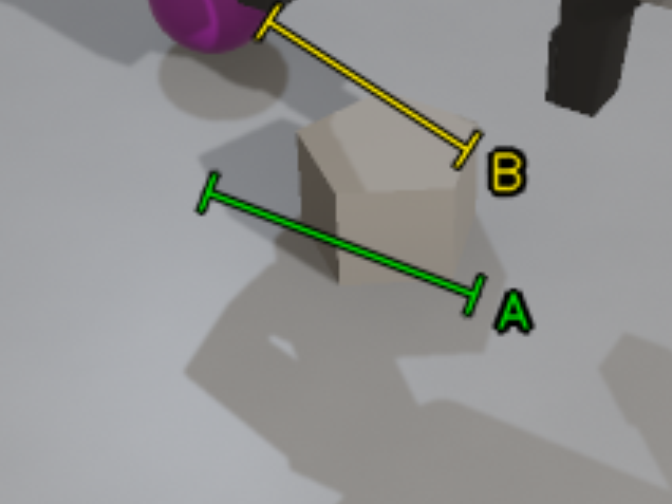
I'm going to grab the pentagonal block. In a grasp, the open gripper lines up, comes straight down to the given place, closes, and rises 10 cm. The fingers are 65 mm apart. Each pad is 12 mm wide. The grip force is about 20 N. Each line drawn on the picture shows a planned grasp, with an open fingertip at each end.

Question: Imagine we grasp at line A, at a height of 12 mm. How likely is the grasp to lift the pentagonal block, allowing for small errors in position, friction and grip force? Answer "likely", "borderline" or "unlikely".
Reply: unlikely
